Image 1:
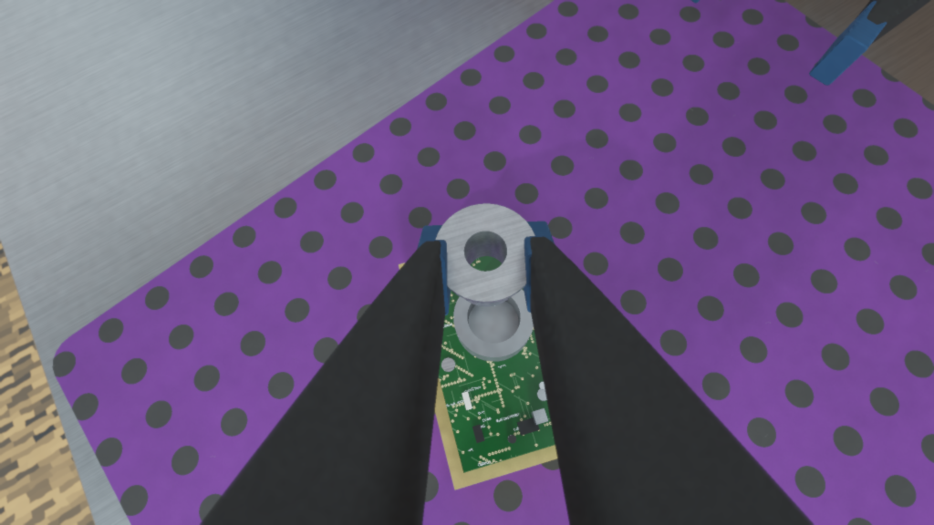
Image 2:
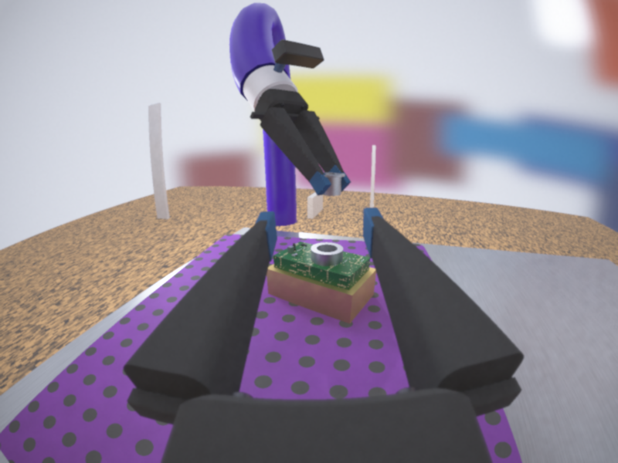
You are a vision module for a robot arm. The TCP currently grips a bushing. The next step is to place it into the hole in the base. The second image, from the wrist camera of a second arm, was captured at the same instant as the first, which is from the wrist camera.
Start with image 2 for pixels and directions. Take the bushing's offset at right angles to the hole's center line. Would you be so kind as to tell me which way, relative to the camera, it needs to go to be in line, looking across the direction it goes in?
Toward the camera

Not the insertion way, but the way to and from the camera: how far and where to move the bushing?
2 mm closer to the camera

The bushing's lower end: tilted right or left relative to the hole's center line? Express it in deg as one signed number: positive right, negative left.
0
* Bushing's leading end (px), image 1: (486, 273)
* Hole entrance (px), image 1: (493, 316)
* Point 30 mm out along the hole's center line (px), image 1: (494, 301)
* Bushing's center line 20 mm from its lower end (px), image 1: (485, 255)
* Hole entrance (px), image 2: (327, 248)
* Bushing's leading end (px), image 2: (330, 193)
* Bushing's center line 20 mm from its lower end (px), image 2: (330, 177)
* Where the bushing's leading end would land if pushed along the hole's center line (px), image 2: (329, 247)
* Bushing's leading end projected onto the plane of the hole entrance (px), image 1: (486, 315)

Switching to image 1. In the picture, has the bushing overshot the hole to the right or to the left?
It has overshot to the left.

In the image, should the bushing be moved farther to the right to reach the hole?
Yes
